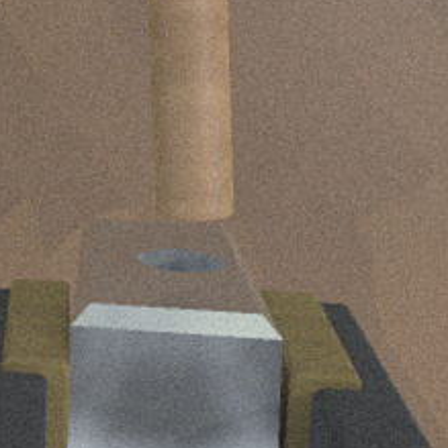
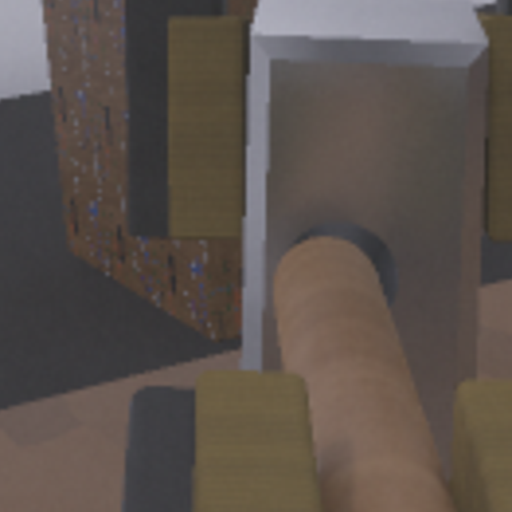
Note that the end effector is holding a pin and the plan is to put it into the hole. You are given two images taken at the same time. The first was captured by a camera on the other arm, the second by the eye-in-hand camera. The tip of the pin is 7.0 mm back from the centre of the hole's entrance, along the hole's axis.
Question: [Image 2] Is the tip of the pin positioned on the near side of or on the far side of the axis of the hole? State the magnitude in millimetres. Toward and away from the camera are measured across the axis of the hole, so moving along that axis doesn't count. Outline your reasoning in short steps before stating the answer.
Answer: Image 2: tip at [325, 289], hole at [339, 279]
Image 1: tip at [194, 211], hole at [181, 260]
Let g be the gap along the axis, d the offset away from image 2's camera, and s the offset to the right in image 2
s ≈ -1.4 mm
In image 2 it looks 1.0 mm out along the axis: 0.27 g + 0.96 d + 0.01 s = 1.0
In image 1 it looks 6.6 mm out along the axis: 0.97 g + 0.25 d - 0.02 s = 6.6
Solving: g = 7.0 mm, d = -0.9 mm
Answer: Near side, 0.9 mm
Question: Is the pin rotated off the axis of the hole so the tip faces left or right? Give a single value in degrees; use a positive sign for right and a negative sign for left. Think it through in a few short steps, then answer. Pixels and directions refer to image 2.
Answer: Tip at [325, 289]
50 mm back along its center line: [370, 477]
If it were straight, that would be at [322, 482]
The difference has a component of 48.4 px right
At about 13.8 px/mm, that's 48.4 / 13.8 = 3.5 mm
Its tail end leans asin(3.5 / 50) = 4° that way, so its tip points left
Answer: -4
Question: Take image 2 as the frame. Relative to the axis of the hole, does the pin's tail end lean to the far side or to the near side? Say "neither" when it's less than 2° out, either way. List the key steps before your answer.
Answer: Tip at [325, 289]
50 mm back along its center line: [370, 477]
If it were straight, that would be at [322, 482]
The difference has a component of 6.5 px to the near side
At about 13.33 px/mm, that's 6.5 / 13.33 = 0.5 mm
Its tail end leans asin(0.5 / 50) = 1° that way, so its tip points to the far side
Answer: neither
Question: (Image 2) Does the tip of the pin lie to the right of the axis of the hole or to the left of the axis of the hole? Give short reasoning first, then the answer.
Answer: Tip at [325, 289], hole at [339, 279]
Gap along the axis ≈ 7.0 mm
Pushed straight in, it lands at [326, 269]
Its miss has a component of 13.6 px left
Scale that way ≈ 9.99 px/mm
Offset = 13.6 / 9.99 = 1.4 mm
Answer: Left
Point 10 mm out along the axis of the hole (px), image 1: [184, 188]
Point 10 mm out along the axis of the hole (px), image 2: [339, 308]
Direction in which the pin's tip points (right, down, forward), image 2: [0.06, -0.09, 0.99]
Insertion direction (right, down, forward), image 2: [0.13, -0.10, 0.99]
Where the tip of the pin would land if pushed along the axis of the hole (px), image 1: [192, 262]
